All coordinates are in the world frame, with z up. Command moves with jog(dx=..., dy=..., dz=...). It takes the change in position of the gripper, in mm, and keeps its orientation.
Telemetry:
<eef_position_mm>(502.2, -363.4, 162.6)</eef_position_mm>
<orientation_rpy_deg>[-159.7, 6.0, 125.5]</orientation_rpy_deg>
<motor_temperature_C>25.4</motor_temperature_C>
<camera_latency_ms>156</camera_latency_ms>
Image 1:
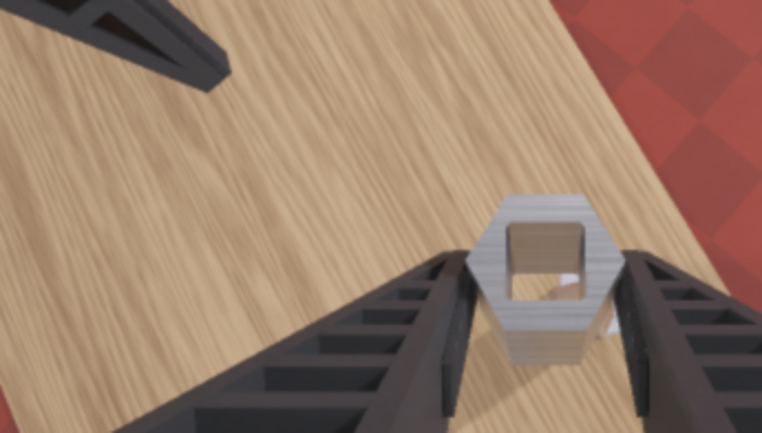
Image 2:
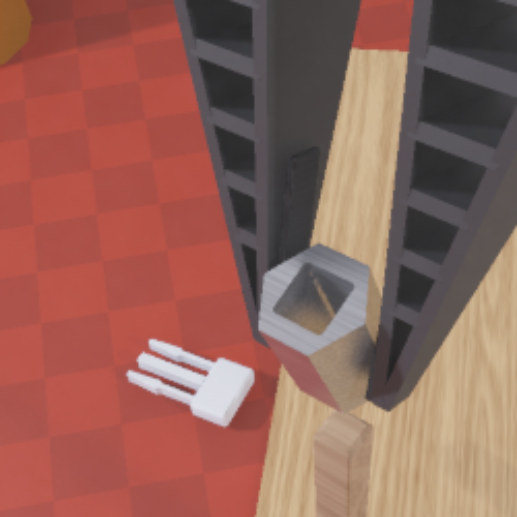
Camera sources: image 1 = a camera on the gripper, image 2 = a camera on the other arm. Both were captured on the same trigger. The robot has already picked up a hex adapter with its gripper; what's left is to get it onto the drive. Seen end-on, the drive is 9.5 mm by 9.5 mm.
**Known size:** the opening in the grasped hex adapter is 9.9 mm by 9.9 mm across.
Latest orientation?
[-159.7, 6.0, 125.5]

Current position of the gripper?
(502.2, -363.4, 162.6)

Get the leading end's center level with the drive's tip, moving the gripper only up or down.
jog(dx=0.0, dy=0.0, dz=-28.1)

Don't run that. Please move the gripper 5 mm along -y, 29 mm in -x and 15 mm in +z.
jog(dx=-29.0, dy=-5.0, dz=15.0)
